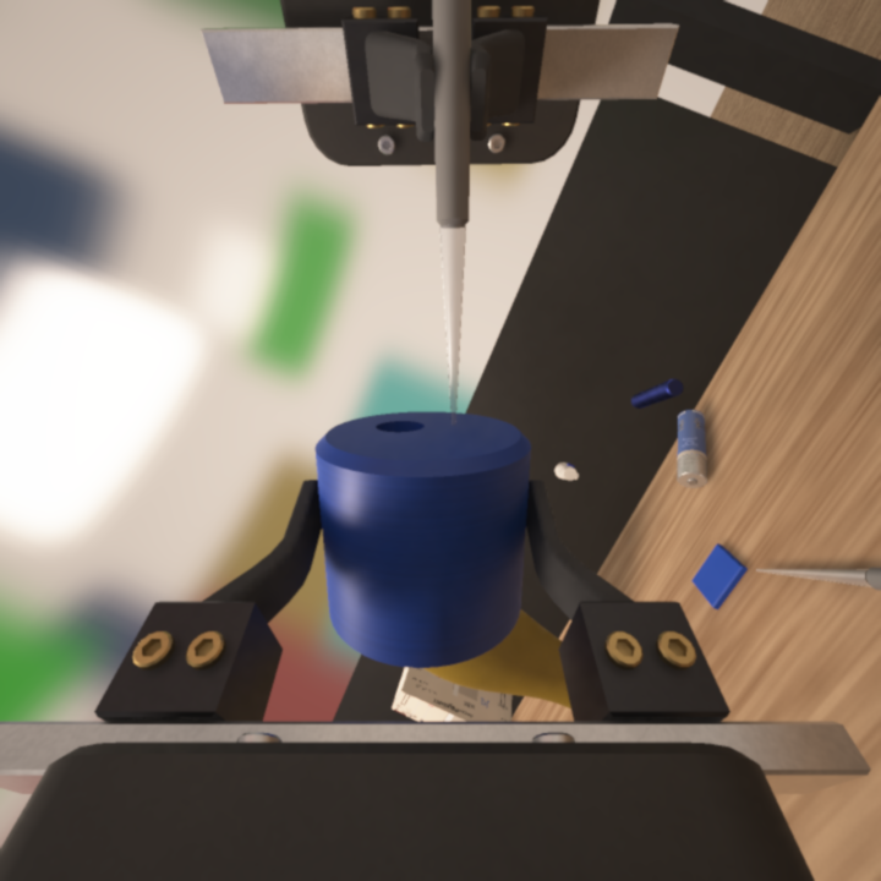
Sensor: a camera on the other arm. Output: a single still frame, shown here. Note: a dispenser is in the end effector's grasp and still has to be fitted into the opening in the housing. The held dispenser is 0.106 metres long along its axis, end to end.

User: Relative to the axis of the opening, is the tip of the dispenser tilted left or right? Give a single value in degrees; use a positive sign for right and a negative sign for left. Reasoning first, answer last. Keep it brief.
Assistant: Tip at (453, 424)
50 mm back along its center line: (452, 185)
If it were straight, that would be at (455, 191)
The difference has a component of 4.6 px left
At about 4.89 px/mm, that's 4.6 / 4.89 = 0.9 mm
Its back end leans asin(0.9 / 50) = 1° that way, so its tip points right
So: 1
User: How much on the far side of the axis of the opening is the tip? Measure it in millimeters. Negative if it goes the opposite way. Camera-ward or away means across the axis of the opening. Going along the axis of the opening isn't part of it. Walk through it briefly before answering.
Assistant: Tip at (453, 424), opening at (400, 426)
Gap along the axis ≈ 1.0 mm
Pushed straight in, it lands at (453, 428)
Its miss has a component of 2.6 px to the near side
Scale that way ≈ 0.96 px/mm
Offset = 2.6 / 0.96 = 2.7 mm
So: -2.7
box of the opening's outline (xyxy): [375, 420, 424, 432]
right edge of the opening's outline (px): (424, 426)
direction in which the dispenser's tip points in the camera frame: [0.02, 0.94, 0.35]
